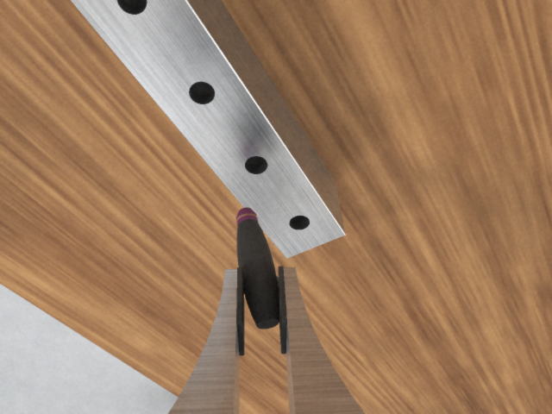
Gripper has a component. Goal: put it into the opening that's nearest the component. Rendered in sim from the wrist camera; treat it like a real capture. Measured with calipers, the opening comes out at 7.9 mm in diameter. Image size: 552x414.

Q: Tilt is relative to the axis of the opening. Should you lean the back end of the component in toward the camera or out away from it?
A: toward

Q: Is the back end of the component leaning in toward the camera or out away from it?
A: away

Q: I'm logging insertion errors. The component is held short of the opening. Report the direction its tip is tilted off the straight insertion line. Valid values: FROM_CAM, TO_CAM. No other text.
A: TO_CAM

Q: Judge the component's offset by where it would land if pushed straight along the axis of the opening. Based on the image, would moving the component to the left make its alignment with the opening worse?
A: Yes

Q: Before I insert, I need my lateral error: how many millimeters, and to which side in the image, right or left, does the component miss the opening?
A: 3.9 mm, left

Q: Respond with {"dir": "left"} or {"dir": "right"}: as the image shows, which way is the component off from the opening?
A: {"dir": "left"}

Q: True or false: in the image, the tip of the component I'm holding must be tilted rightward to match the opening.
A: True

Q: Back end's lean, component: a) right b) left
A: a

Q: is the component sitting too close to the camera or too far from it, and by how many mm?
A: too far from the camera, 7.6 mm

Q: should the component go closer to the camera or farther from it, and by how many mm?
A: closer to the camera, 7.6 mm

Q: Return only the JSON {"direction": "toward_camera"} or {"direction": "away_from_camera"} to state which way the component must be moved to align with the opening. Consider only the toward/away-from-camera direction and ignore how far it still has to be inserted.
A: {"direction": "toward_camera"}
